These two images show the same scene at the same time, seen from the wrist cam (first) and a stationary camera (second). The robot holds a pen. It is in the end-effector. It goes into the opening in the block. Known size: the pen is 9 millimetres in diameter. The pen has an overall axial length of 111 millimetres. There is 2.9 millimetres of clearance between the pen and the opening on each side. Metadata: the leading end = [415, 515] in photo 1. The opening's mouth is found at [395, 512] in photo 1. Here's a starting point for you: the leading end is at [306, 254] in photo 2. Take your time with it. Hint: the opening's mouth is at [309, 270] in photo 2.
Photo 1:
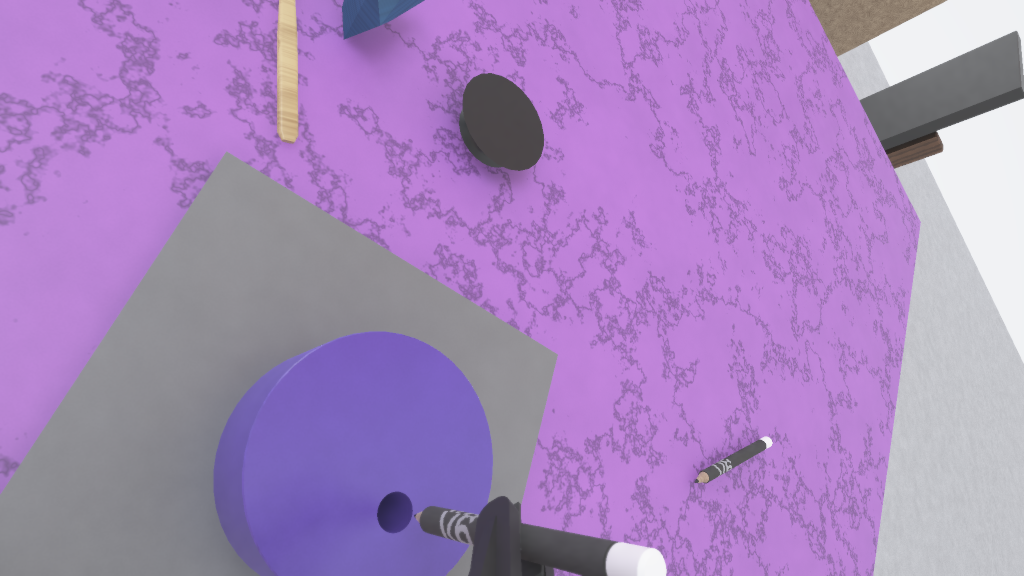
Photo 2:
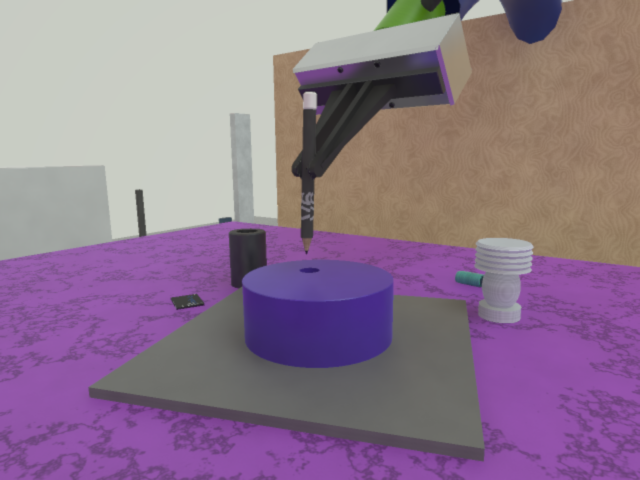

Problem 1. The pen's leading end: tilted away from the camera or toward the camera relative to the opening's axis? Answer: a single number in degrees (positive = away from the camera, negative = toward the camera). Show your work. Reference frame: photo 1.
If it were straight, the pen would be seen about 30° from end-on
It's seen about 28° from end-on
Its back end leans 30 - 28 = 2° toward the camera, so its leading end points away from the camera
So: 2
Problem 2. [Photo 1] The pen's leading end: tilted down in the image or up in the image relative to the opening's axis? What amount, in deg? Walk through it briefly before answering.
Leading end at [415, 515]
50 mm back along its center line: [492, 533]
If it were straight, that would be at [497, 527]
The difference has a component of 7.5 px down in the image
At about 3.63 px/mm, that's 7.5 / 3.63 = 2.1 mm
Its back end leans asin(2.1 / 50) = 2° that way, so its leading end points up in the image
So: 2° up
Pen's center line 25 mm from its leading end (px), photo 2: [307, 219]
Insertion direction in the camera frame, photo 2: [0.01, 0.98, 0.19]
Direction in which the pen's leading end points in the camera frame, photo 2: [-0.03, 0.99, 0.16]
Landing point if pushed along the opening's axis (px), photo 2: [306, 270]
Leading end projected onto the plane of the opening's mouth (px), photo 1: [400, 513]
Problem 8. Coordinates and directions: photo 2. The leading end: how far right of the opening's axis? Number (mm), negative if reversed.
-2.0
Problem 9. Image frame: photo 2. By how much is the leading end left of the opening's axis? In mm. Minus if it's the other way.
2.0
